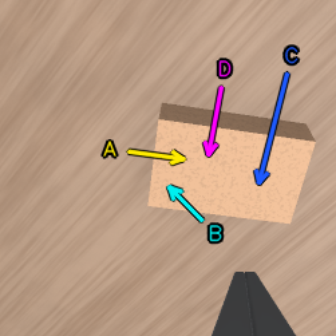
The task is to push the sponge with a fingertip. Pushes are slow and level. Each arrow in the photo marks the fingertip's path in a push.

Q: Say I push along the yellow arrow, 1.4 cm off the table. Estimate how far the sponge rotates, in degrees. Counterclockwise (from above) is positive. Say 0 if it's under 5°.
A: 0
